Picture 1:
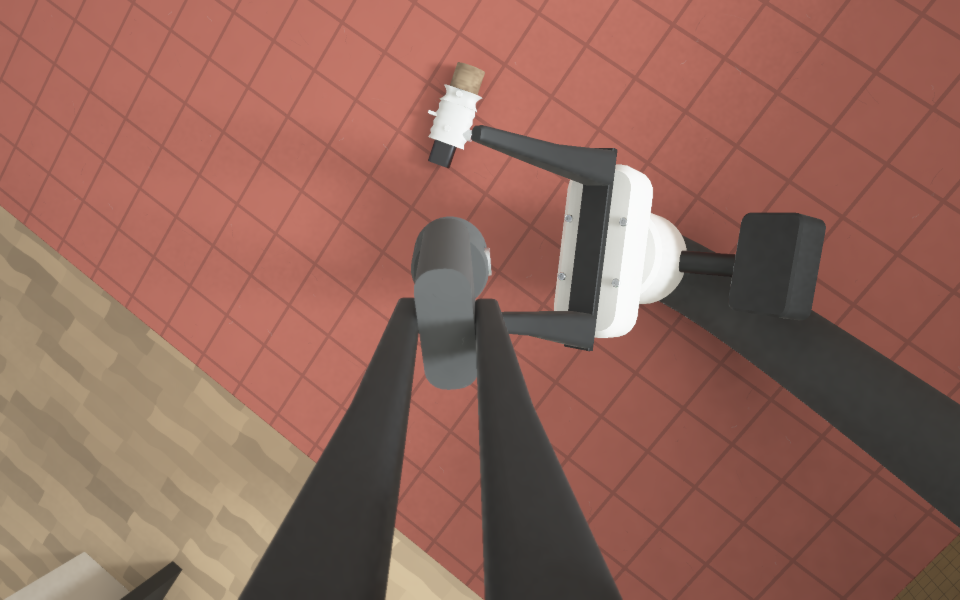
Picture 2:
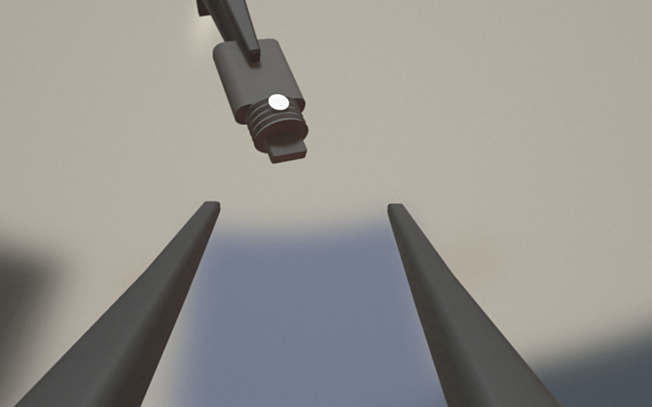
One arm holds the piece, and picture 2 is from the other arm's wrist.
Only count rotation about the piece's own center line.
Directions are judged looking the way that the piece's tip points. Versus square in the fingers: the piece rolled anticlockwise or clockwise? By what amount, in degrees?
6° anticlockwise

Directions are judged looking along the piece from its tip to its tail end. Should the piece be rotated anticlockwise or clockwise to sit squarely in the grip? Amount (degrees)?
6° anticlockwise

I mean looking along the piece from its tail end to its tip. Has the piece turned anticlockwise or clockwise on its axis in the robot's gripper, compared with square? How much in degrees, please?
6° anticlockwise
